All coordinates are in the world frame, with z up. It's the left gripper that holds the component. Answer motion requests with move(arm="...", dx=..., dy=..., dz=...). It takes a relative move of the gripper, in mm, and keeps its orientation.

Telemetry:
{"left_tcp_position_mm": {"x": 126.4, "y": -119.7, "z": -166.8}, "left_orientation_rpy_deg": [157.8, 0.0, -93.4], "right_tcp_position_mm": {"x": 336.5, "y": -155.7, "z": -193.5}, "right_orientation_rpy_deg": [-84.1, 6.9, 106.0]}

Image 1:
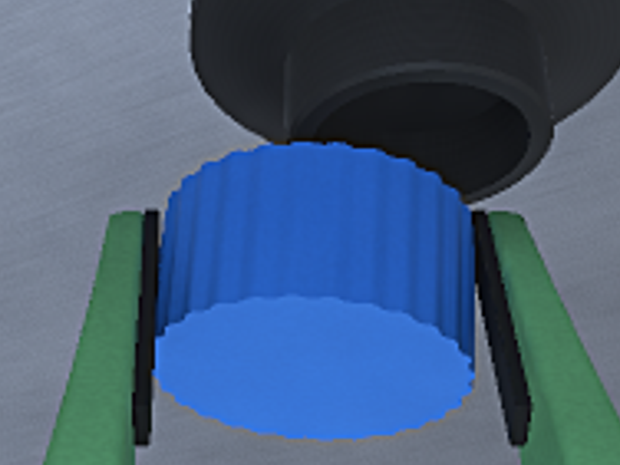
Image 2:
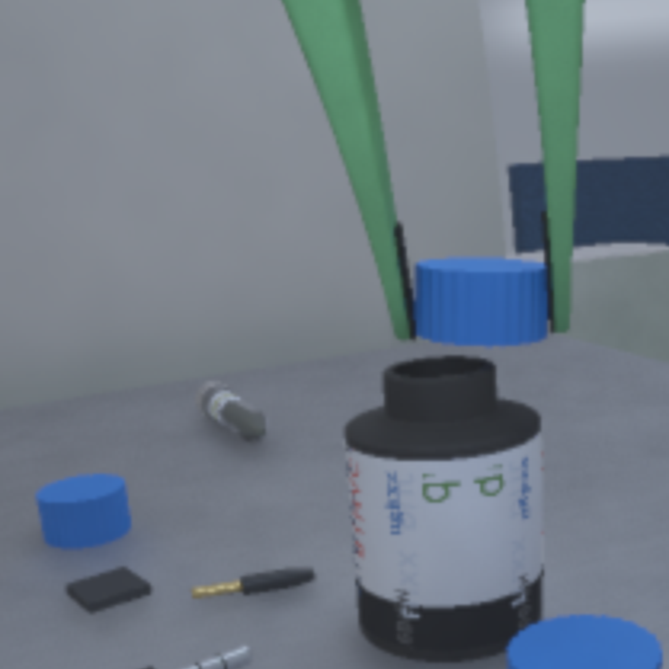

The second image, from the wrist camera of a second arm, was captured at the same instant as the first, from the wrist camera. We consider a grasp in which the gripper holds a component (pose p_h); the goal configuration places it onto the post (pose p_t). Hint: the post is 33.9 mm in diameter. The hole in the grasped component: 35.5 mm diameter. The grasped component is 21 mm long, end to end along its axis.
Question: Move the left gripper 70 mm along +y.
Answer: move(arm="left", dx=0.0, dy=70.0, dz=0.0)
